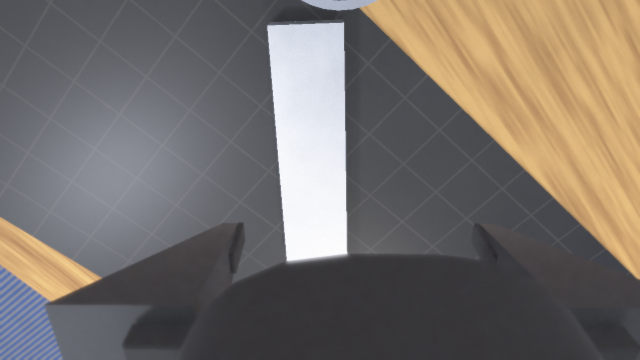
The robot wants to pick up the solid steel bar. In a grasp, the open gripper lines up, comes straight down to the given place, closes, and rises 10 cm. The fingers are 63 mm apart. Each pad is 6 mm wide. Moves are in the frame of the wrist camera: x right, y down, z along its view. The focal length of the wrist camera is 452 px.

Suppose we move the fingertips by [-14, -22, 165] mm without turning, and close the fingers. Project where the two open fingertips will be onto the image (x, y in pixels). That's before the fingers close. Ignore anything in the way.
[265, 168] and [363, 168]

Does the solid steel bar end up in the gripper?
Yes.
